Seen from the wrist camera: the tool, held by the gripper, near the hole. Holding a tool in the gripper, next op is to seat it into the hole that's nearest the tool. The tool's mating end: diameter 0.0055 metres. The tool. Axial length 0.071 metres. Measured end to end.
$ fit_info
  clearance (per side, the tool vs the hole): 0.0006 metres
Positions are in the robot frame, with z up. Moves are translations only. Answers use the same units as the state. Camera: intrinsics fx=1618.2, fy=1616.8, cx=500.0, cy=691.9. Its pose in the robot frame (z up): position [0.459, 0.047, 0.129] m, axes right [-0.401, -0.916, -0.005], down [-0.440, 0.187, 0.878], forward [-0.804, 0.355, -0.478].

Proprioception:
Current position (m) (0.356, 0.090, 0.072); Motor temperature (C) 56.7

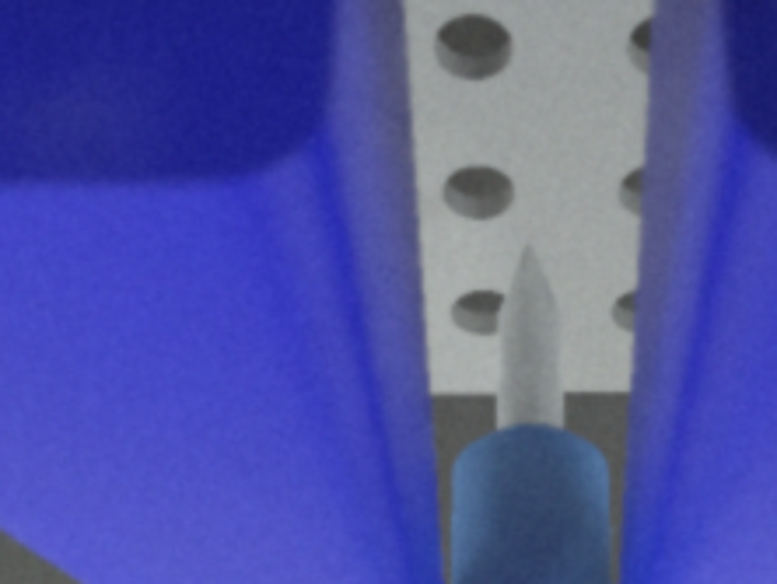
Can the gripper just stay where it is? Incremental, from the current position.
(0.000, 0.000, 0.000)
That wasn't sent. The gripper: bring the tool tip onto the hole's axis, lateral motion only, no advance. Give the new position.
(0.357, 0.094, 0.072)
